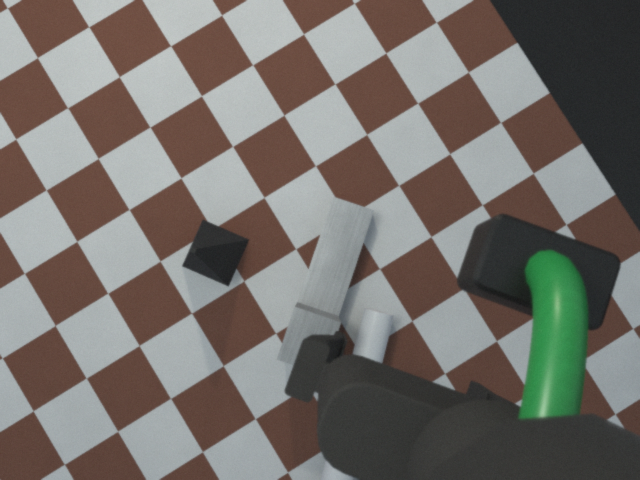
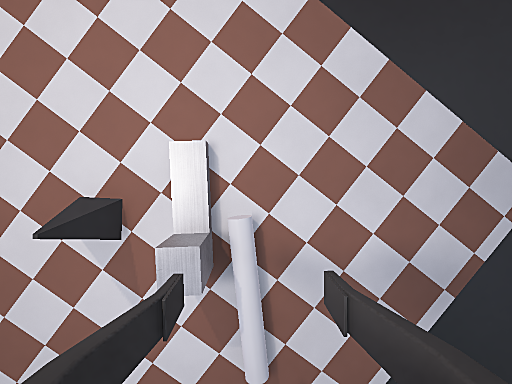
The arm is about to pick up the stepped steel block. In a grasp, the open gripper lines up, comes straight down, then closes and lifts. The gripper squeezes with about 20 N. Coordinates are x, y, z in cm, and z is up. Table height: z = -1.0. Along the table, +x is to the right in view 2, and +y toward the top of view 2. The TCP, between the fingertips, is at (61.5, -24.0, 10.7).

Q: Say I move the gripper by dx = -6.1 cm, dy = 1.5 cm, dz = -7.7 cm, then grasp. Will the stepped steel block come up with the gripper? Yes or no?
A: Yes

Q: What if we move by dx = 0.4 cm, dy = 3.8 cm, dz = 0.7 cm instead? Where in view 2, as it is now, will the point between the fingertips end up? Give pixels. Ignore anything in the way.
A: (261, 225)

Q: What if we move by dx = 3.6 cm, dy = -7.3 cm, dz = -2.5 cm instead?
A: (305, 373)

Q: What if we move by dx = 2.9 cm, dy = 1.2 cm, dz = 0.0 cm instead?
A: (305, 267)

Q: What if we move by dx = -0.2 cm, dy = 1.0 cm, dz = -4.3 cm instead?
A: (250, 250)
